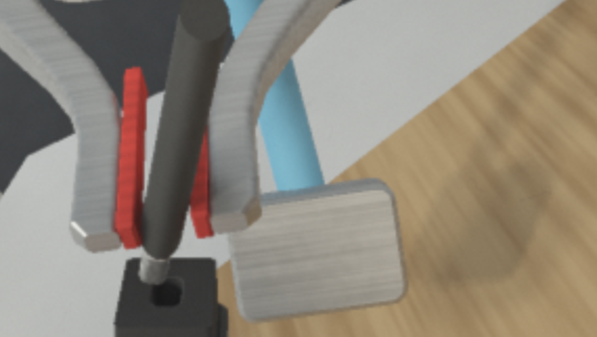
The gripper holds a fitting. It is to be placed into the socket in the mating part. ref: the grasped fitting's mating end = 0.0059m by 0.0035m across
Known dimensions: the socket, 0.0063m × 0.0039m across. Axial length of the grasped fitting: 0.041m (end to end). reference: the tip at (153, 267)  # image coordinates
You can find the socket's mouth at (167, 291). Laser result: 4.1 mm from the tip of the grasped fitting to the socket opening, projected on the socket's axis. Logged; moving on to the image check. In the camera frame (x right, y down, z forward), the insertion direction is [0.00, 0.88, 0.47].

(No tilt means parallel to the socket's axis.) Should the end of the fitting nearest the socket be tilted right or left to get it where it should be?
right
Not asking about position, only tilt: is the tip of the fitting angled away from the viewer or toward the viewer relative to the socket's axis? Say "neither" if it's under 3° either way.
Away
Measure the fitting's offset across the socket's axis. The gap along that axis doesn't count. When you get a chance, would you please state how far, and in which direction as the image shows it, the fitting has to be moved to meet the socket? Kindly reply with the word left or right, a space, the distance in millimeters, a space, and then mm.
right 1.6 mm
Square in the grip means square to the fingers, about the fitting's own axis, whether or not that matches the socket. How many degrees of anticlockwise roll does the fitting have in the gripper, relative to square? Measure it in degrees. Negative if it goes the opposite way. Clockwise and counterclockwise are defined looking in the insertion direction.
-4
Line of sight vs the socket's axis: 53°
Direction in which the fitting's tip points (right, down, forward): [-0.20, 0.77, 0.61]
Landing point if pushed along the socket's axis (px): (155, 292)
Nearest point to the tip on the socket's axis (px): (165, 266)
